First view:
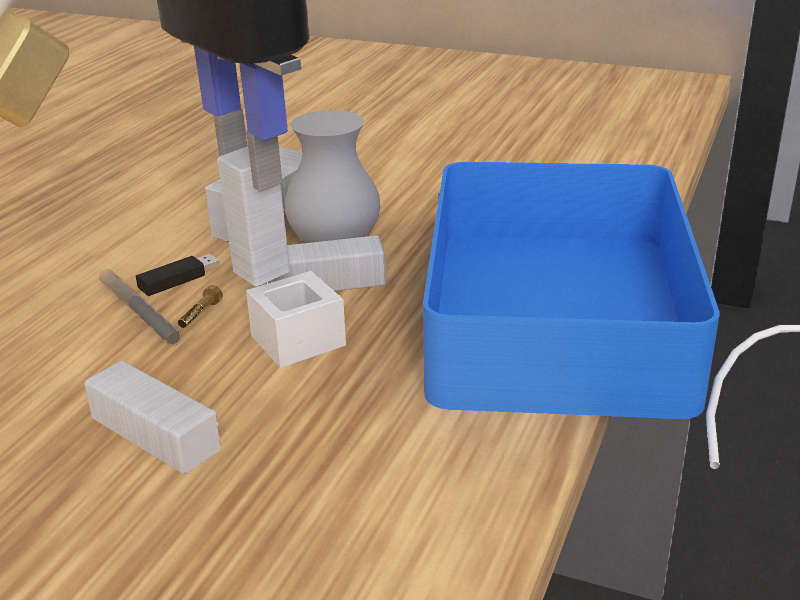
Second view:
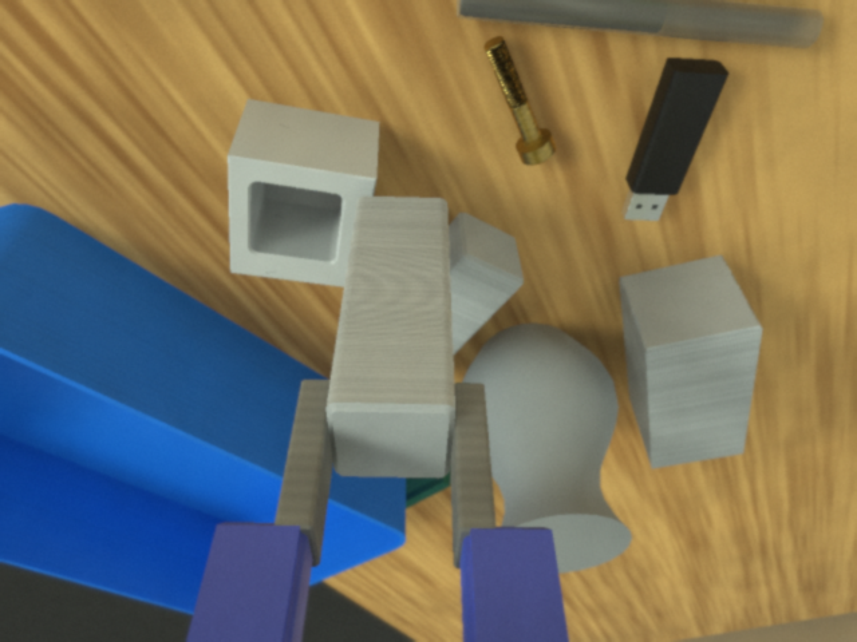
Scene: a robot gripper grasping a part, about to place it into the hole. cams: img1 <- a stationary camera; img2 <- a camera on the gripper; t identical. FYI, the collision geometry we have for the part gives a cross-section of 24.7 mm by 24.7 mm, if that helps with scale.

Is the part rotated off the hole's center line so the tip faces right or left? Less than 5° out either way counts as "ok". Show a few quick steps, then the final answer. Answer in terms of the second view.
Tip at (402, 231)
50 mm back along its center line: (395, 361)
If it were straight, that would be at (402, 367)
The difference has a component of 8.2 px left
At about 4.35 px/mm, that's 8.2 / 4.35 = 1.9 mm
Its rear end leans asin(1.9 / 50) = 2° that way, so its tip points right
=> ok

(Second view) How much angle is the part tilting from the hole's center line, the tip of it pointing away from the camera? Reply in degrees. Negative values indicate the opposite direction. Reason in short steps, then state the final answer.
If it were straight, the part would be seen about 38° from end-on
It's seen about 36° from end-on
Its rear end leans 38 - 36 = 2° toward the camera, so its tip points away from the camera
=> +2

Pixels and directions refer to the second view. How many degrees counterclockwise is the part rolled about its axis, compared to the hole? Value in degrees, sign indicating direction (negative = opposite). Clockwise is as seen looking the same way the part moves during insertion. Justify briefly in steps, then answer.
Across its tip, its midline runs from (363, 230) to (441, 232)
Matched to the hole, that would run from (363, 225) to (440, 238)
So it's rolled about 10° counterclockwise
=> +10
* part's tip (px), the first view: (261, 272)
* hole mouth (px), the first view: (293, 295)
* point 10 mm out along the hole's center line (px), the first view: (291, 279)
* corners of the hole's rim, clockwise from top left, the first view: (263, 292), (303, 280), (323, 298), (282, 311)
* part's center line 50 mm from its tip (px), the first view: (252, 195)
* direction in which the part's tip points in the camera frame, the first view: [0.03, 0.83, 0.55]
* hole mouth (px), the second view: (295, 225)
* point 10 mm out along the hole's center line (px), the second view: (290, 248)
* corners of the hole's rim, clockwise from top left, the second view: (250, 182), (343, 196), (334, 264), (250, 252)
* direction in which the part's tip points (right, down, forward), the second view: [0.00, -0.69, 0.72]
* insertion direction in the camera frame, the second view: [-0.03, -0.72, 0.69]
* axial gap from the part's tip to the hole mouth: 2.5 mm
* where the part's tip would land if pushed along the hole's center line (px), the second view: (402, 226)
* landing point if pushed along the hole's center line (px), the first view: (262, 276)

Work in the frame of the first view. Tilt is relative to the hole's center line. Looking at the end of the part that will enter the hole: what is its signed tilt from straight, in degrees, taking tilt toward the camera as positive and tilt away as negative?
-3°

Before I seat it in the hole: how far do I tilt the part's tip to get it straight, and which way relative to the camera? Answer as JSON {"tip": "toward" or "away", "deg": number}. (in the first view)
{"tip": "toward", "deg": 3}
